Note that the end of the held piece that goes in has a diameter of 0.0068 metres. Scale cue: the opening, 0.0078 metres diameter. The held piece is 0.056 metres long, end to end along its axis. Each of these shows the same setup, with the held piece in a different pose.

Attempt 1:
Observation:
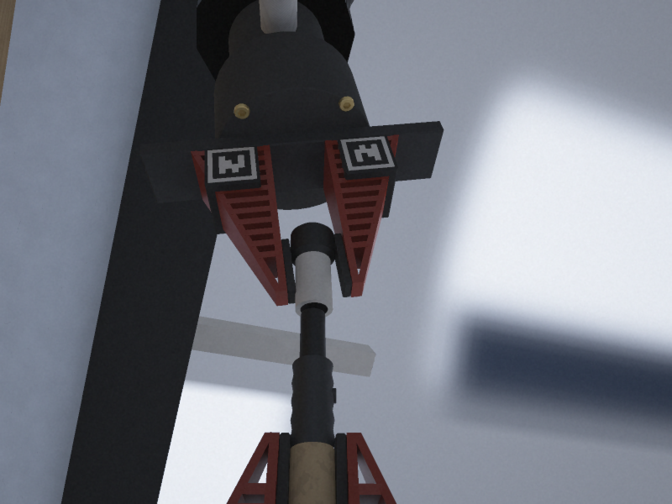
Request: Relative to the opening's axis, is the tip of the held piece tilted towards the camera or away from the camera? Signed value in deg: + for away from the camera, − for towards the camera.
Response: 2

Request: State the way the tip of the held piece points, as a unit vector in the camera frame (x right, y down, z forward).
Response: [-0.01, -0.77, 0.64]

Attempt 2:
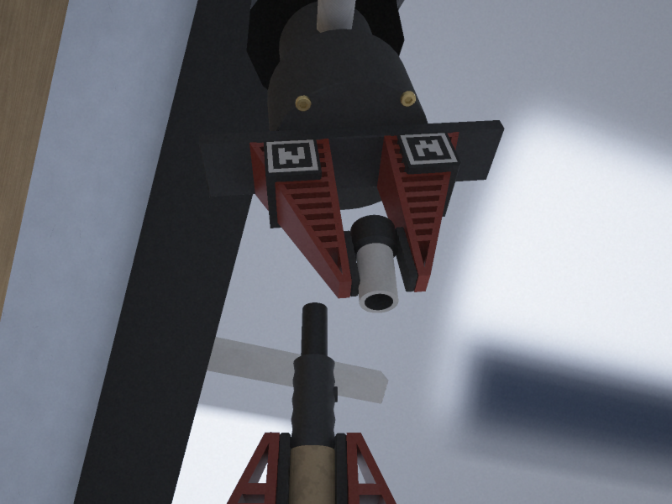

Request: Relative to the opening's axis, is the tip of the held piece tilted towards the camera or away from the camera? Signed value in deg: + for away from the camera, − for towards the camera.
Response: -7

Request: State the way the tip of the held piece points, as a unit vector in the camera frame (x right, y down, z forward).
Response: [0.00, -0.83, 0.56]

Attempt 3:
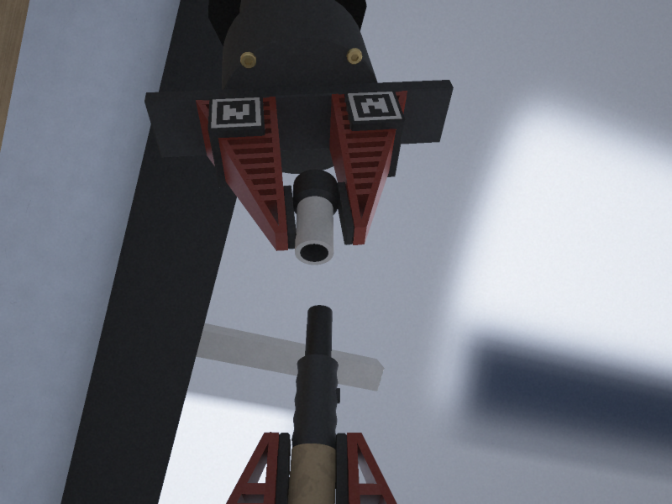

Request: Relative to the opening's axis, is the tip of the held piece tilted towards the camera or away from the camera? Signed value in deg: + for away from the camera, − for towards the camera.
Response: -3

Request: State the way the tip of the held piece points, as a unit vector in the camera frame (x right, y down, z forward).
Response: [0.03, -0.80, 0.60]

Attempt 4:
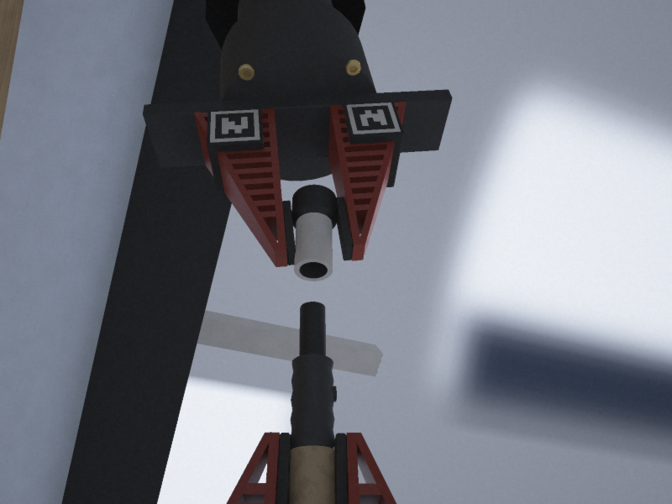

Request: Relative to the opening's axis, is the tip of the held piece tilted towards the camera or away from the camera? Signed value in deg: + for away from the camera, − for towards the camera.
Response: -5

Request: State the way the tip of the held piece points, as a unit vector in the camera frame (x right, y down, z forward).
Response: [-0.01, -0.84, 0.54]

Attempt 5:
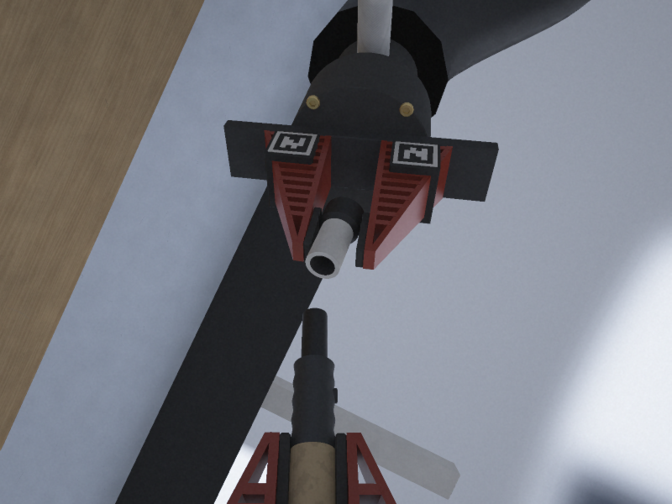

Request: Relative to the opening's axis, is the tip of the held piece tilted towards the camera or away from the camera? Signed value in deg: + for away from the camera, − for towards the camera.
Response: -4

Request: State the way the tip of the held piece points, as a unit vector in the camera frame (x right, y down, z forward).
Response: [0.00, -0.77, 0.64]

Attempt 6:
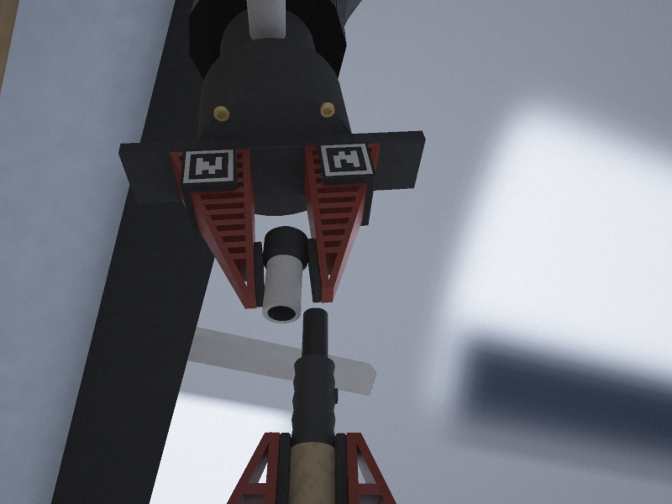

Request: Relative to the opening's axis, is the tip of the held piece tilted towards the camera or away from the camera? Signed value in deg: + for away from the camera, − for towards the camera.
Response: 0

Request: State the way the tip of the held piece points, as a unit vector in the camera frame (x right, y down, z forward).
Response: [0.00, -0.77, 0.63]

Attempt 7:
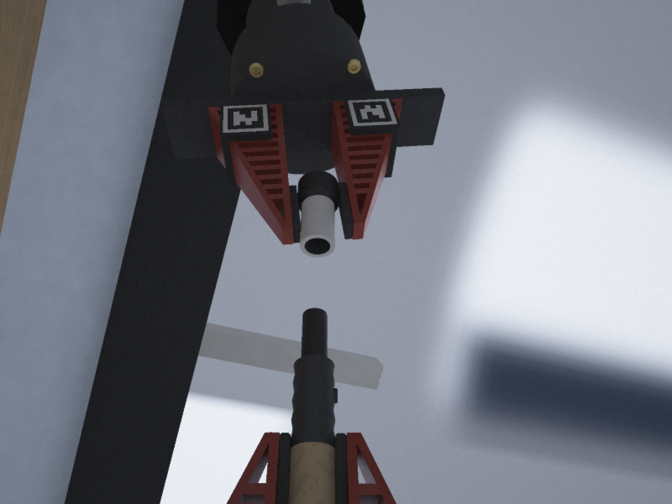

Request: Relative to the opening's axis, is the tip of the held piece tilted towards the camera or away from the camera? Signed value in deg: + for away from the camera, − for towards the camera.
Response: 0

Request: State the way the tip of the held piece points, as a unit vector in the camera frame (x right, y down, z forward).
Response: [0.00, -0.77, 0.64]

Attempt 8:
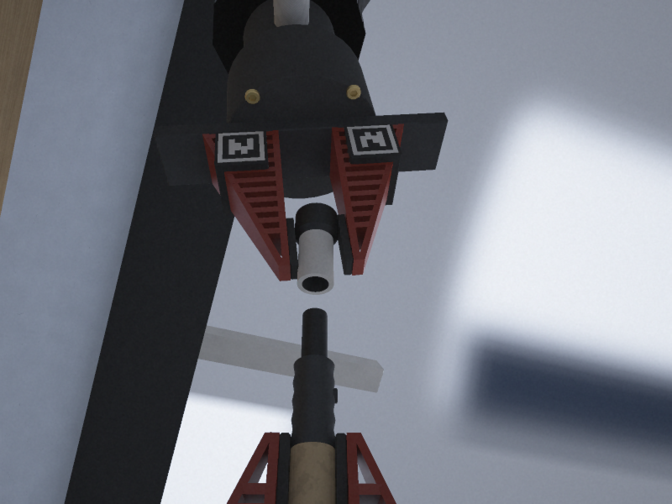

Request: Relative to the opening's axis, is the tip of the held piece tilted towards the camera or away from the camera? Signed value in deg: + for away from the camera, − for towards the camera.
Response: 0

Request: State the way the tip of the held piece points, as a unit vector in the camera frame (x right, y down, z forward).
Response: [0.00, -0.77, 0.64]
